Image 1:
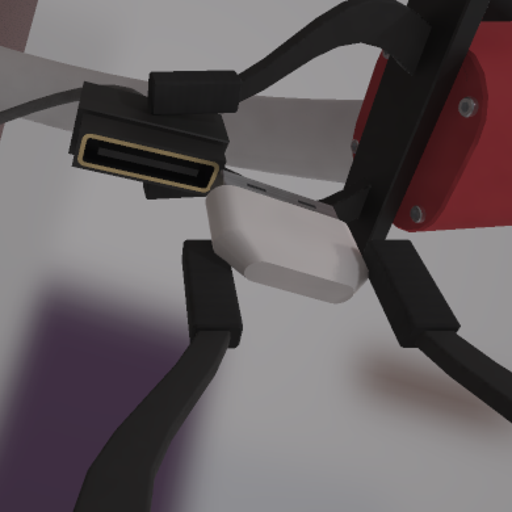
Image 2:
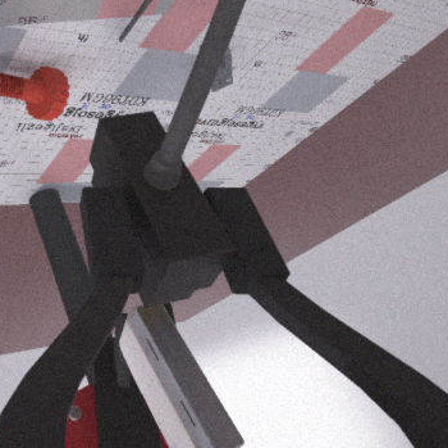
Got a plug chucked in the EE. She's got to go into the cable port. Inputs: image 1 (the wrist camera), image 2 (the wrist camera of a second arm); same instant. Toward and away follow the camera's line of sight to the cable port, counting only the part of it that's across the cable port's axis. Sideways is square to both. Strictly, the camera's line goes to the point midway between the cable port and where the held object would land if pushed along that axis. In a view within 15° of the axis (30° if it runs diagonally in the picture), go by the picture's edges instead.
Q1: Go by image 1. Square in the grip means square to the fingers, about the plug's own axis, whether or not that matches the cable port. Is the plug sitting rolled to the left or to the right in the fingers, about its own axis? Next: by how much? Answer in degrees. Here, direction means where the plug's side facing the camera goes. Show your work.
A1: Across its leading end, its midline runs from (214, 178) to (326, 215)
Square in the fingers, that would run from (208, 197) to (336, 197)
So it's rolled about 21° to the right
=> right, 21°
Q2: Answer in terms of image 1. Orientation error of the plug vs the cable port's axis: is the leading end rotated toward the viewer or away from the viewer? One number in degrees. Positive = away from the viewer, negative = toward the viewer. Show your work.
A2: If it were straight, the plug would be seen about 38° from end-on
It's seen about 42° from end-on
Its back end leans 42 - 38 = 4° away from the viewer, so its leading end points toward the viewer
=> -4
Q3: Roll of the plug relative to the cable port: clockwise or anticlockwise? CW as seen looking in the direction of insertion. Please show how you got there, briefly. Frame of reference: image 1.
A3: Across its leading end, its midline runs from (214, 178) to (326, 215)
Matched to the cable port, that would run from (211, 184) to (330, 209)
So it's rolled about 7° clockwise
=> clockwise
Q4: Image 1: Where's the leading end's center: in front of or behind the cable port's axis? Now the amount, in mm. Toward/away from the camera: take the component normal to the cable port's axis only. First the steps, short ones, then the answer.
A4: Image 1: leading end at (272, 197), cable port at (148, 164)
Image 2: leading end at (185, 369), cable port at (135, 235)
Let g be the gap along the axis, d the offset away from image 1's camera, and s the offset to the right in image 1
s ≈ 27.9 mm
In image 1 it looks 9.6 mm out along the axis: 0.52 g + 0.83 d - 0.18 s = 9.6
In image 2 it looks 22.0 mm out along the axis: 0.59 g - 0.16 d + 0.79 s = 22.0
Solving: g = 4.0 mm, d = 15.1 mm
=> behind, 15.1 mm
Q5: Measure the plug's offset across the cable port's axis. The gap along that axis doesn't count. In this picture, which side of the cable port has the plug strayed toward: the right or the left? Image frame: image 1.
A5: It has strayed toward the right.
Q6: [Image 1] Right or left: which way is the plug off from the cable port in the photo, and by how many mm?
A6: Right, 27.9 mm
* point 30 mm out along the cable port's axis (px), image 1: (152, 243)
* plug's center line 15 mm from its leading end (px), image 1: (286, 239)
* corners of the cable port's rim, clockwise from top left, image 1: (87, 136), (215, 166), (206, 189), (81, 161)
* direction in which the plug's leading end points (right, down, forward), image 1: [-0.01, -0.64, 0.77]
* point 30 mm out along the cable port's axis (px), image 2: (112, 289)
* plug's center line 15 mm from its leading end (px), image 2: (172, 391)
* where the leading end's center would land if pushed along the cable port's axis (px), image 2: (191, 363)
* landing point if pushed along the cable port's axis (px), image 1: (268, 188)
